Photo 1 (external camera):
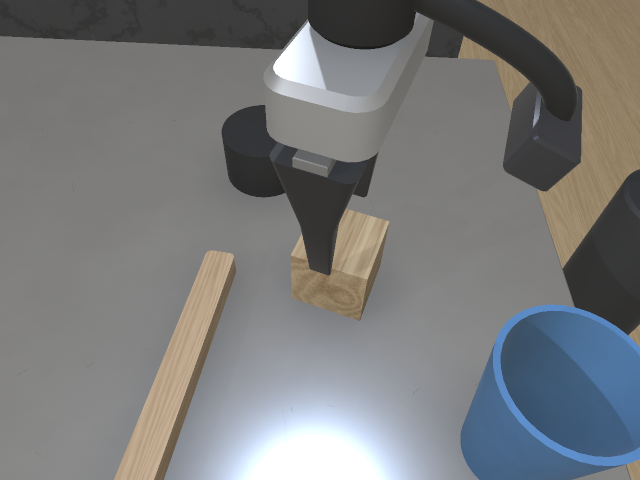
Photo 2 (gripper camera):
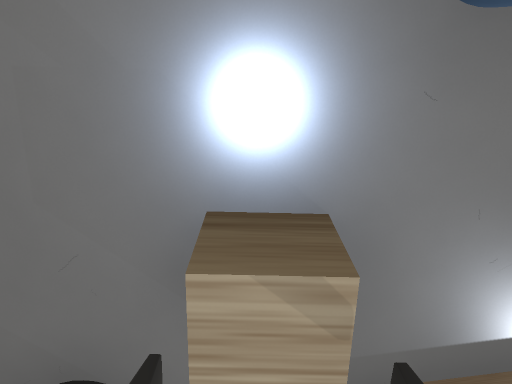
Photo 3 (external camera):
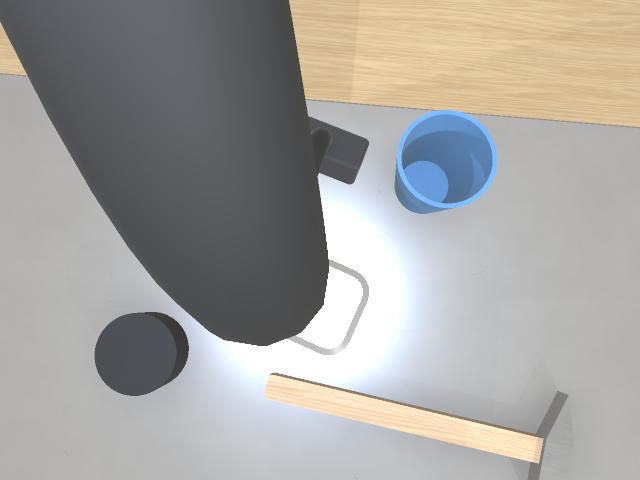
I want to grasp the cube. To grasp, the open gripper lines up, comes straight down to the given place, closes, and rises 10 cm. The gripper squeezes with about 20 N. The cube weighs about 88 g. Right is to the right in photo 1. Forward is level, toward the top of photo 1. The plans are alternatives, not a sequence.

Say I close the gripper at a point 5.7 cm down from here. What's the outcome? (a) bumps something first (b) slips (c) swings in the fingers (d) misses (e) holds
e

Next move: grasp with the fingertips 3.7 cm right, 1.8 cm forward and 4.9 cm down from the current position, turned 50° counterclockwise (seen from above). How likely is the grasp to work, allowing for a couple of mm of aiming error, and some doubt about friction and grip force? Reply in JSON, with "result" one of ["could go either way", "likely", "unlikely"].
{"result": "unlikely"}

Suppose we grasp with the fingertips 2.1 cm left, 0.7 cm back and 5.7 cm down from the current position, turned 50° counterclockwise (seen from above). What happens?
It slips out as the fingers close.

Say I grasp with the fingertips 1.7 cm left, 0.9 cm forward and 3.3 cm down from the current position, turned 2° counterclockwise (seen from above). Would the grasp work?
Yes.

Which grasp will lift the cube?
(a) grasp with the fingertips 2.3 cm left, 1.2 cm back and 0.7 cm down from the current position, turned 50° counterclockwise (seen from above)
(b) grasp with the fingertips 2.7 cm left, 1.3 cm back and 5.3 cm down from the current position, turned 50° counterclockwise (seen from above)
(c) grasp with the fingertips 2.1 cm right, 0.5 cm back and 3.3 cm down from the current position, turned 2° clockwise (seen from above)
(c)

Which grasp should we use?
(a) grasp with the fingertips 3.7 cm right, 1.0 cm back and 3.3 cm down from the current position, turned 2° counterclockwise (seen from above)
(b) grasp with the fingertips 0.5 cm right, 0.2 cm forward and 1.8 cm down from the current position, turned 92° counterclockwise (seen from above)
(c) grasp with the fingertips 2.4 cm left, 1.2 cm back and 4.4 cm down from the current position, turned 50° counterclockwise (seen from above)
(b)

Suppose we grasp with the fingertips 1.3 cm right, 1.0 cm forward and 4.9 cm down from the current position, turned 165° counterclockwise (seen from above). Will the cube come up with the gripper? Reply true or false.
false

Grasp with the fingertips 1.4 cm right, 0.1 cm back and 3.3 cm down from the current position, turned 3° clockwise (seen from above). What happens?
It's held firmly, and lifts cleanly.

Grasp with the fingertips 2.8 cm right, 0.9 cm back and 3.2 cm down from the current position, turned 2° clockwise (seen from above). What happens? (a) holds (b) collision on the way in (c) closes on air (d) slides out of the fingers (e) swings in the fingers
a

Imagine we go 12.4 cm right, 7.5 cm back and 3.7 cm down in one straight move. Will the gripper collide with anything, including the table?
Yes.
